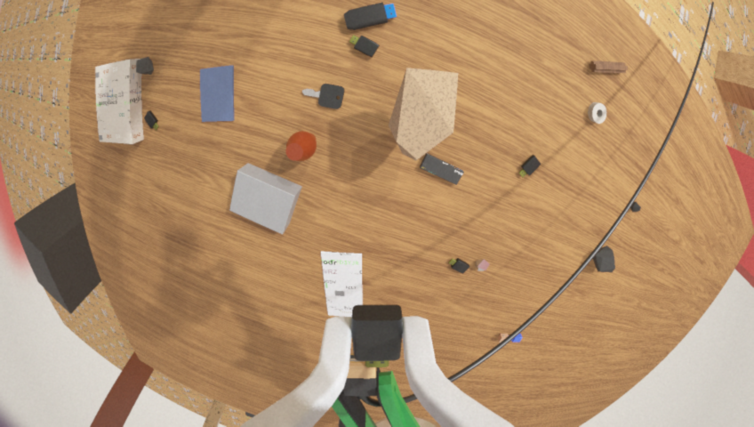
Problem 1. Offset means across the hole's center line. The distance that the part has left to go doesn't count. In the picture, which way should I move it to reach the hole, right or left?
left
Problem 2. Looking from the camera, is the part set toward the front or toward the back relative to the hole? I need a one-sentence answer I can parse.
It is set toward the front.
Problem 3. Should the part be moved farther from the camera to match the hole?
Yes
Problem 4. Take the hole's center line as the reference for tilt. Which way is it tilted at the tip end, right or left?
left
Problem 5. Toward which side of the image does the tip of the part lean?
Left
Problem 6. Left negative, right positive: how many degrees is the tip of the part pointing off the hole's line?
-1.6°
